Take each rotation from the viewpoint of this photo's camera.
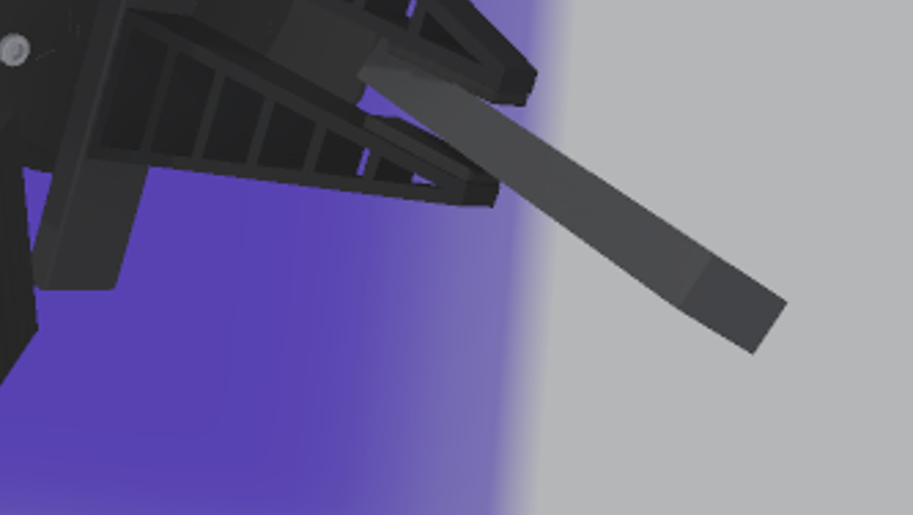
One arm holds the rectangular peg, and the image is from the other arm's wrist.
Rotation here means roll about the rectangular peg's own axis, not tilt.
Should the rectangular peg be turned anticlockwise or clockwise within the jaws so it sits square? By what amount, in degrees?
18° anticlockwise
